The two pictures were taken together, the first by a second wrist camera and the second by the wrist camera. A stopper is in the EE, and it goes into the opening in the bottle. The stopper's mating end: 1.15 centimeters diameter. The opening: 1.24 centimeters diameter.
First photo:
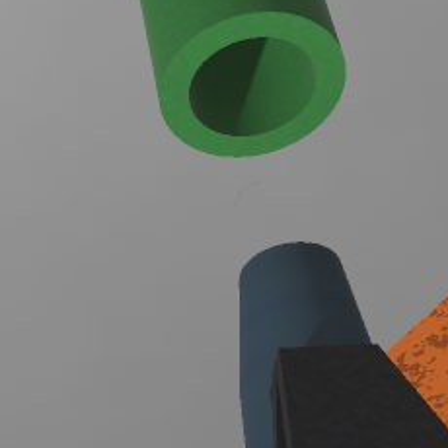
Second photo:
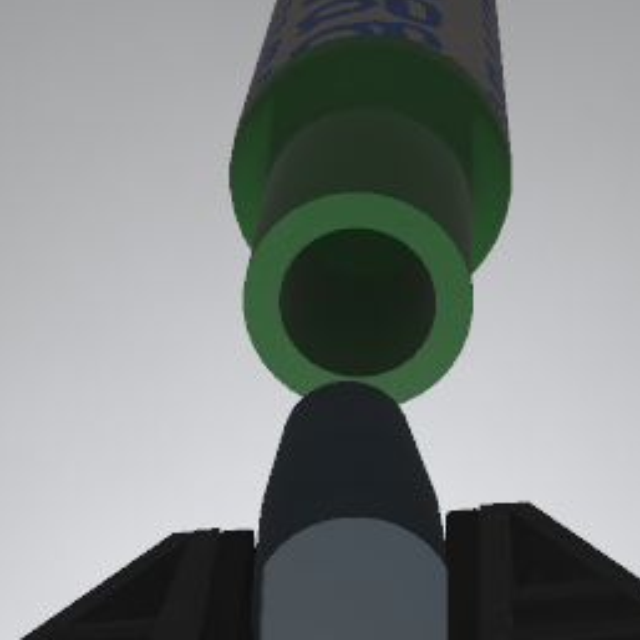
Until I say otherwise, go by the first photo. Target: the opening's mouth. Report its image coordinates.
(252, 88)
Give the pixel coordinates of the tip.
(290, 274)
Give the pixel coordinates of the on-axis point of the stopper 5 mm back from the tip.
(299, 322)
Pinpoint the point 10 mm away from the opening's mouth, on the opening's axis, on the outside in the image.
(271, 161)
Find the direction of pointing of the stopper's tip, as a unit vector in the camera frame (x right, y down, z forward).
[-0.06, -0.82, 0.58]
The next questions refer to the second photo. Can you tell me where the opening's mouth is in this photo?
(357, 303)
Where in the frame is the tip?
(346, 440)
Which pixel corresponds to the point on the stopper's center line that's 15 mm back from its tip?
(351, 548)
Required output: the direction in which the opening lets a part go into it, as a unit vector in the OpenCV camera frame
[0.04, -0.18, 0.98]
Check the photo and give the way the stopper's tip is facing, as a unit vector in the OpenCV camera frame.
[-0.02, -0.21, 0.98]
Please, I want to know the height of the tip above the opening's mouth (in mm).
24
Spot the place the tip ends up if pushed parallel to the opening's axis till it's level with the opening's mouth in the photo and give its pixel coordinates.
(359, 313)
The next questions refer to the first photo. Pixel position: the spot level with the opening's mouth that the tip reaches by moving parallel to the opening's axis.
(243, 89)
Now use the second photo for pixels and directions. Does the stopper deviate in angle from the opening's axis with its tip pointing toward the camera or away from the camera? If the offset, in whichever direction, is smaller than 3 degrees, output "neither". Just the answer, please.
neither
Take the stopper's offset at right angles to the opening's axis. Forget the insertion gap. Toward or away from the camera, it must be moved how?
Toward the camera
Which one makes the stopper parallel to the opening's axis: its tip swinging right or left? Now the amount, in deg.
4 degrees right
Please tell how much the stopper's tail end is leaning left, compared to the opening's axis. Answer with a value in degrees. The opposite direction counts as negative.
-4
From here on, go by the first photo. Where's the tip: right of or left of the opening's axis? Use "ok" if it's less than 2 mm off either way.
ok
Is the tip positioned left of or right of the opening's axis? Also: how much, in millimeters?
1 mm left
